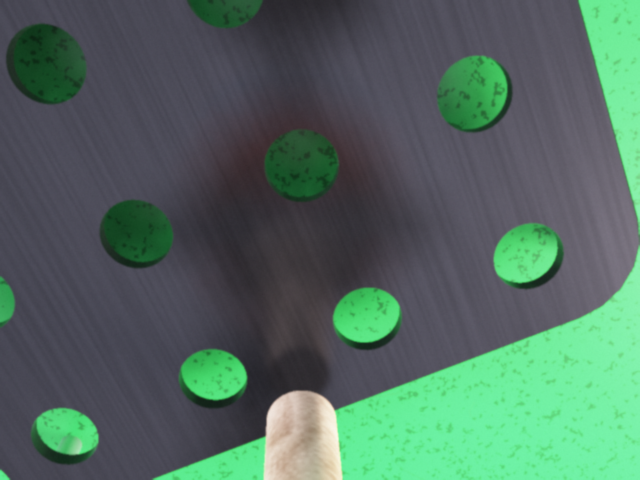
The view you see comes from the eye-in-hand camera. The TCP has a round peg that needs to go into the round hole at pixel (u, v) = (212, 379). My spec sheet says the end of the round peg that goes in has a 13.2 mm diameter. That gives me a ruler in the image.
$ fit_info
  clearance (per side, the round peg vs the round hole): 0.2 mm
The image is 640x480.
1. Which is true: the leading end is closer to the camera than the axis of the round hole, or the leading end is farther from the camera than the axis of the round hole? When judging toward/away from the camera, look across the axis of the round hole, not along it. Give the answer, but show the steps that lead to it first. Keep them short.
Leading end at [301, 420], round hole at [212, 379]
Gap along the axis ≈ 8.8 mm
Pushed straight in, it lands at [300, 396]
Its miss has a component of 10.7 px farther from the camera
Scale that way ≈ 4.34 px/mm
Offset = 10.7 / 4.34 = 2.5 mm
Final answer: farther
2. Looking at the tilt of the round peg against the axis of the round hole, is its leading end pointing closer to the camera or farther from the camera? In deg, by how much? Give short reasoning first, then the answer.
Leading end at [301, 420]
10 mm back along its center line: [302, 452]
If it were straight, that would be at [302, 452]
The difference has a component of 0.4 px farther from the camera
At about 4.75 px/mm, that's 0.4 / 4.75 = 0.1 mm
Its back end leans asin(0.1 / 10) = 1° that way, so its leading end points closer to the camera
Final answer: closer, 1°
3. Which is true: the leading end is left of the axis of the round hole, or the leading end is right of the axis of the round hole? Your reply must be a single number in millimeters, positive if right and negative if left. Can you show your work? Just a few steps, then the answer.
Leading end at [301, 420], round hole at [212, 379]
Gap along the axis ≈ 8.8 mm
Pushed straight in, it lands at [300, 396]
Its miss has a component of 89.0 px right
Scale that way ≈ 4.95 px/mm
Offset = 89.0 / 4.95 = 18.0 mm
Final answer: 18.0
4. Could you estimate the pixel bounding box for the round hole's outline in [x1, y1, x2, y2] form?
[179, 349, 246, 408]
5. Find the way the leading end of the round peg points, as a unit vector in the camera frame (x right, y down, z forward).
[-0.04, -0.33, 0.94]
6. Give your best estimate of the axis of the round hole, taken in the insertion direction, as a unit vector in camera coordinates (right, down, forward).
[-0.04, -0.33, 0.94]
